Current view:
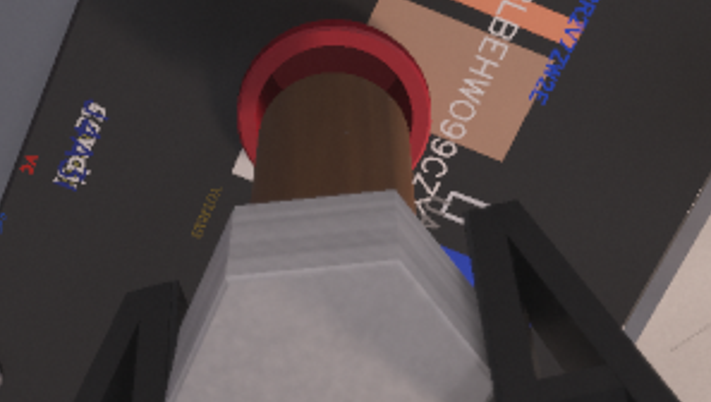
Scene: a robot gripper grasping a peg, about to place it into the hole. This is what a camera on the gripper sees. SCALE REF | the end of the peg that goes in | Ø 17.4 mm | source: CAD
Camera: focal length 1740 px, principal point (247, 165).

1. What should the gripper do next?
It's lined up and straight, so guide it straight in.
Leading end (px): (333, 143)
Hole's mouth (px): (333, 119)
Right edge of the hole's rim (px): (412, 120)
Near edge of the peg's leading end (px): (334, 72)
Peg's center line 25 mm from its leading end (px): (332, 239)
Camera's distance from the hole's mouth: 20.7 cm
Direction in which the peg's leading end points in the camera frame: [0.05, -0.40, 0.91]
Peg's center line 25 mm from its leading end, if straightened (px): (331, 239)
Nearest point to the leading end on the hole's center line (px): (333, 143)
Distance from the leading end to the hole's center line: 0.0 mm
